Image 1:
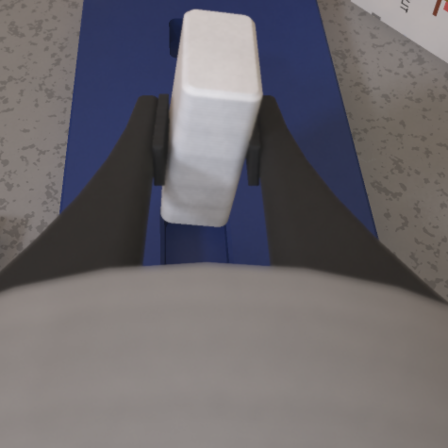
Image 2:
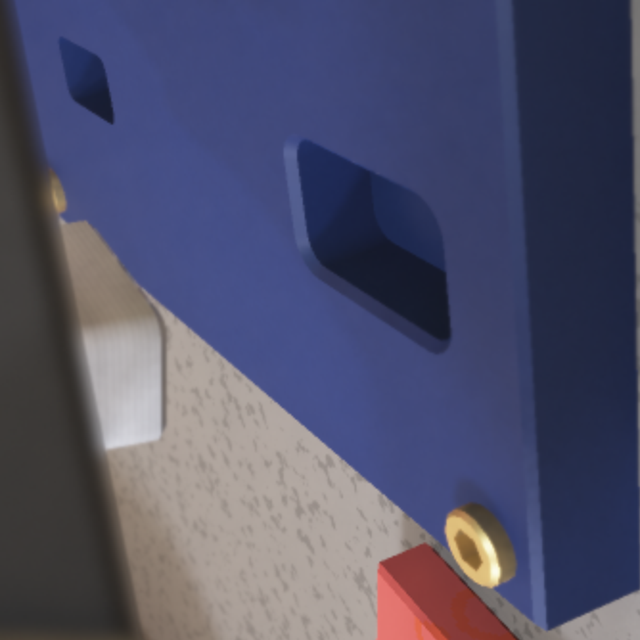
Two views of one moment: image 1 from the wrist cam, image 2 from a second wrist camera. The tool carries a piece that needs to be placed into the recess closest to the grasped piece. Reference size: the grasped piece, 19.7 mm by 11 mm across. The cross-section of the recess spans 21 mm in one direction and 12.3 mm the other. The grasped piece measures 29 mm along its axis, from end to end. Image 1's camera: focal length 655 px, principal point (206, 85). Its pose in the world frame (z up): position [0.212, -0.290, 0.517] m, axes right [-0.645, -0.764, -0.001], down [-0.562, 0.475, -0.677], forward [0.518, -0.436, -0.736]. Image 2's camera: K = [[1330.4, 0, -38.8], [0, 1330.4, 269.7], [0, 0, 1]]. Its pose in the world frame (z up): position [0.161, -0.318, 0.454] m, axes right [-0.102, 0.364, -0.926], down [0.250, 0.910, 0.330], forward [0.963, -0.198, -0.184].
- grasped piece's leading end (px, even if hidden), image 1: (194, 180)
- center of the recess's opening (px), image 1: (196, 244)
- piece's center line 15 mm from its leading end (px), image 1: (207, 118)
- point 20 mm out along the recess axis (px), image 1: (194, 186)
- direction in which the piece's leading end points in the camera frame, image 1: [-0.15, 0.75, 0.65]
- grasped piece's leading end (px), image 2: (127, 323)
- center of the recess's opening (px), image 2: (361, 238)
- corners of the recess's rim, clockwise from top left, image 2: (285, 136), (434, 210), (446, 354), (302, 261)
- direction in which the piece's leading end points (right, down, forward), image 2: [0.98, -0.15, 0.16]
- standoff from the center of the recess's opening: 21.0 mm
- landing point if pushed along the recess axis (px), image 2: (357, 237)
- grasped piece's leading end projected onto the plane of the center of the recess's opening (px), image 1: (195, 241)

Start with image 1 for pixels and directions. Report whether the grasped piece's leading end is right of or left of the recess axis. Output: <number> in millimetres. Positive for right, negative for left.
0.0

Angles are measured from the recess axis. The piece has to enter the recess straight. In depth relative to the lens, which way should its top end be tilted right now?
Toward the lens

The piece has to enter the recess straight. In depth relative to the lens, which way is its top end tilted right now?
Away from the lens

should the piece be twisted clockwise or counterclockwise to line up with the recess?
counterclockwise

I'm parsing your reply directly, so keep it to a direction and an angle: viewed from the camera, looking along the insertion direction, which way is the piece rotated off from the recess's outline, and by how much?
clockwise 3°

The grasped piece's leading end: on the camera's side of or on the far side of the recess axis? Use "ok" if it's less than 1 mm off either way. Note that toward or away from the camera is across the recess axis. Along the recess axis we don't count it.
ok

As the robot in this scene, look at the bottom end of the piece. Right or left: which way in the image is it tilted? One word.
left

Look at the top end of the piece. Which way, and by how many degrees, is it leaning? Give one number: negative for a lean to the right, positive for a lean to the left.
-9°

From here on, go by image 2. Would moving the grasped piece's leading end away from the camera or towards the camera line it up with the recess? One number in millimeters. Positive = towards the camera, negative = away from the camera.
+0.5

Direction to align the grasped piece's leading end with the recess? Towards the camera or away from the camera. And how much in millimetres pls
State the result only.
0.5 mm towards
